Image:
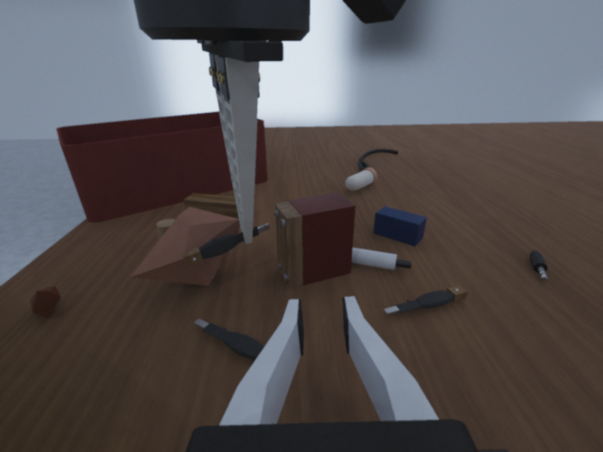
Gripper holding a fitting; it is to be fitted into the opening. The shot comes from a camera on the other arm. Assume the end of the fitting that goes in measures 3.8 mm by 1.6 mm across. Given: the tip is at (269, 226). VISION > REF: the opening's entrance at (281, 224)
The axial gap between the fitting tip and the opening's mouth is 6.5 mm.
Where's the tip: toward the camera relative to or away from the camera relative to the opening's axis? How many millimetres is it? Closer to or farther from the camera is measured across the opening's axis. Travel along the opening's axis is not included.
Unclear from this view: somewhere between 4.0 mm away and 15.0 mm away. A closer look or another angle would help.
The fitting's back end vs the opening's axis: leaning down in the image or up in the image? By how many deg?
11° down
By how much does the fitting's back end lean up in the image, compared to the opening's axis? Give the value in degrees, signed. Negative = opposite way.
-11
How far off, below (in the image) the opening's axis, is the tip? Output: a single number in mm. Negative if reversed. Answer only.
-0.7
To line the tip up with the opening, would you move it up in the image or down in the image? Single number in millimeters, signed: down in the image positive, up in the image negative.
0.7
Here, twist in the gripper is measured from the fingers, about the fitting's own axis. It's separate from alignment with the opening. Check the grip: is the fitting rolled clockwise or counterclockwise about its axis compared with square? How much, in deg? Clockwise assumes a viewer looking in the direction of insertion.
Can't tell exactly from this view: somewhere between 17° clockwise and 66° counterclockwise. I'd look again from closer, or from another side.
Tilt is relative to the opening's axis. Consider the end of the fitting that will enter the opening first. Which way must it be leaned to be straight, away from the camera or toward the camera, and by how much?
Toward the camera, 7°
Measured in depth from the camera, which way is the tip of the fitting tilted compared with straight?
Away from the camera
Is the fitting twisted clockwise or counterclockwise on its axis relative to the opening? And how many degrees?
Unclear from this view: probably between 47° clockwise and 36° counterclockwise. A closer look or another angle would help.
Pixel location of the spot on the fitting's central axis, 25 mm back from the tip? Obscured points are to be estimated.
(234, 240)
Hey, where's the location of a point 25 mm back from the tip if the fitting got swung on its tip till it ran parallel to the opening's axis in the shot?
(231, 232)
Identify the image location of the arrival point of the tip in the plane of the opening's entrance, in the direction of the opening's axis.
(278, 224)
